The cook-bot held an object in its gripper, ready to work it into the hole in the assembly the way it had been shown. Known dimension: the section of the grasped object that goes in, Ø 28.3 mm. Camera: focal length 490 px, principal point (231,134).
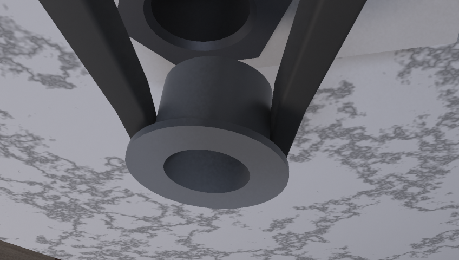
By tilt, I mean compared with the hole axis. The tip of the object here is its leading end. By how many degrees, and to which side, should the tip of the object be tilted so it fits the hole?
6° to the left
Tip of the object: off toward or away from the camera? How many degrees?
Away, 4°
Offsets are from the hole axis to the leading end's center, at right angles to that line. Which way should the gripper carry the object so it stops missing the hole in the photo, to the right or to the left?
It should carry it to the left.
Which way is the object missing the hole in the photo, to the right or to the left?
It's missing it to the right.
